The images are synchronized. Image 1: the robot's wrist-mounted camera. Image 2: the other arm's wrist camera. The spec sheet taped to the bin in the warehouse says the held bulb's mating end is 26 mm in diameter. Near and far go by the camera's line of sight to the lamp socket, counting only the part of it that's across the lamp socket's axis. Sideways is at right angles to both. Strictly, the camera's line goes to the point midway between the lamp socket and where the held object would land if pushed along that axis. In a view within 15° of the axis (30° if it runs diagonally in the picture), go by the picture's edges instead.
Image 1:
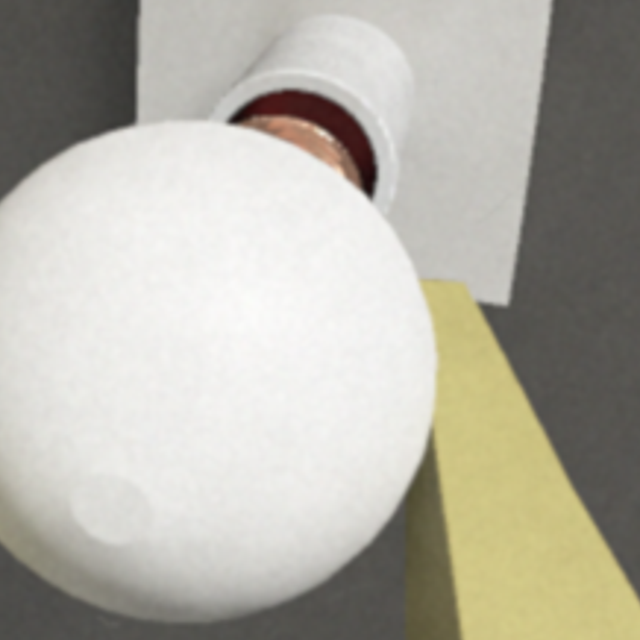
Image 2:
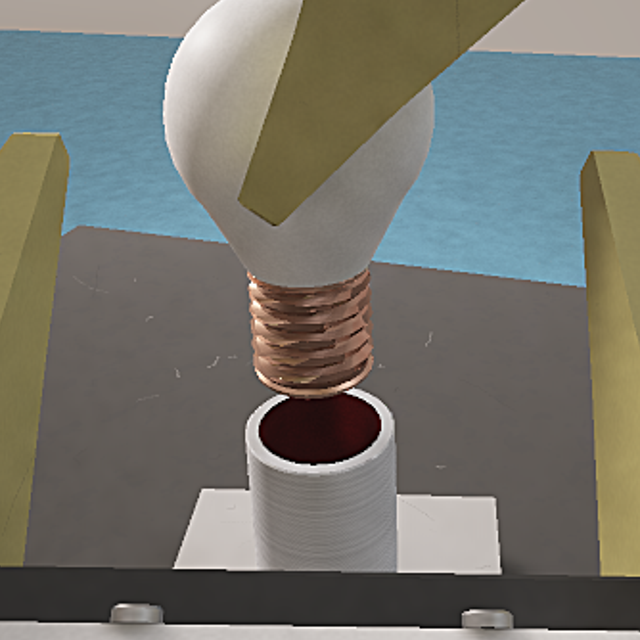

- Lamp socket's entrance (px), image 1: [294, 170]
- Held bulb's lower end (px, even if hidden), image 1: [279, 196]
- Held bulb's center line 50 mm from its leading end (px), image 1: [201, 341]
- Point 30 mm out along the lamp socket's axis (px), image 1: [260, 235]
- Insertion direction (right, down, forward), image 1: [0.21, -0.40, 0.89]
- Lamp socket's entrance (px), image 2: [320, 425]
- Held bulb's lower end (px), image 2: [314, 367]
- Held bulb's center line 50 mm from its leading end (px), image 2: [302, 147]
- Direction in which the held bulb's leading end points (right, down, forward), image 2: [0.03, 0.94, 0.34]
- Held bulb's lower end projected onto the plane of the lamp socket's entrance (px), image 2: [317, 425]
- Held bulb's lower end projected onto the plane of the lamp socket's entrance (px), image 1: [294, 166]
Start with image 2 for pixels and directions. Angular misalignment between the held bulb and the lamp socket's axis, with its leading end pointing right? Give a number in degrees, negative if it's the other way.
0
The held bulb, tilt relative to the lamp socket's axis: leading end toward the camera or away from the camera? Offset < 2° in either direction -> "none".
none
